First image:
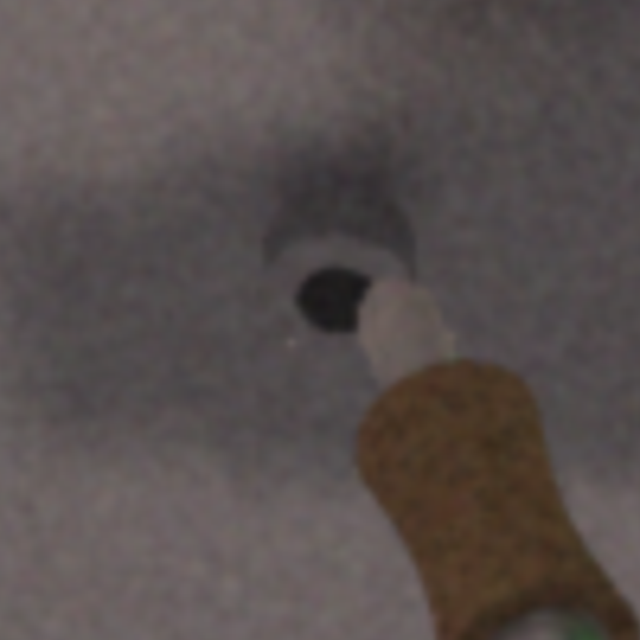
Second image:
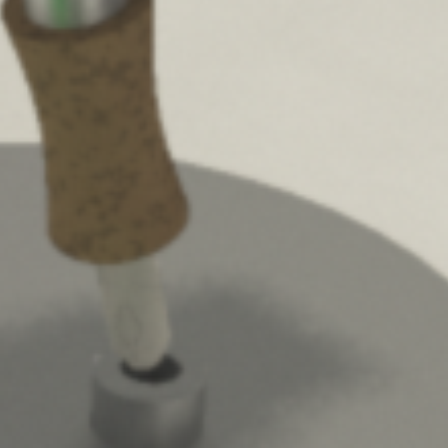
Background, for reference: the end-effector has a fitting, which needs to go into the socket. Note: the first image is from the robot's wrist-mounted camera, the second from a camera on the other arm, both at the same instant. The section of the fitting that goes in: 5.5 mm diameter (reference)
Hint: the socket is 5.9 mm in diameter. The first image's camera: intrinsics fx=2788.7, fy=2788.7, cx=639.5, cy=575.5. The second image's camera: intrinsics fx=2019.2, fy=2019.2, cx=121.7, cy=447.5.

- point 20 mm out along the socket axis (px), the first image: (332, 485)
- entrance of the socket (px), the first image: (338, 301)
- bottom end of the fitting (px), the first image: (387, 296)
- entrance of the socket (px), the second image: (150, 366)
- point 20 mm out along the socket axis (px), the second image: (164, 177)
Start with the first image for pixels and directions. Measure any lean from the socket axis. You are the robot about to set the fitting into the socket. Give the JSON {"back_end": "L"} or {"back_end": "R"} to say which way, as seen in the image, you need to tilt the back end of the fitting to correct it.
{"back_end": "L"}
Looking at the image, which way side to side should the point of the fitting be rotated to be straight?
Right
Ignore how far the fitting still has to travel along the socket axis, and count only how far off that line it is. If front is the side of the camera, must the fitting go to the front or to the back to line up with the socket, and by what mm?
To the back, 3.6 mm.
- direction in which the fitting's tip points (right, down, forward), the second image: [0.15, 0.72, 0.68]
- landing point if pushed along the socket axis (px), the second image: (141, 394)
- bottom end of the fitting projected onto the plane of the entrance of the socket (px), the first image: (388, 262)
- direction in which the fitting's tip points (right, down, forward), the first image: [-0.31, -0.64, 0.70]
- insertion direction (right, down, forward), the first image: [-0.06, -0.68, 0.74]
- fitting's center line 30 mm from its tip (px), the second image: (92, 81)
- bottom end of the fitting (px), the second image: (143, 357)
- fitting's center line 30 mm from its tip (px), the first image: (507, 577)
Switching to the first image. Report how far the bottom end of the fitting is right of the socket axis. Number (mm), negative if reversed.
3.4
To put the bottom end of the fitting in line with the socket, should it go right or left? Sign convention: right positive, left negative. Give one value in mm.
-3.4
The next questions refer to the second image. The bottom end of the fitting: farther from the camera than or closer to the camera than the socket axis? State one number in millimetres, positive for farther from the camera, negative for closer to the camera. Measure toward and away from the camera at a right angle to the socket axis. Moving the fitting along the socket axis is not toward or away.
-4.9
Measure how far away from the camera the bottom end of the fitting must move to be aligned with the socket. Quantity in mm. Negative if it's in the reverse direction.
4.9
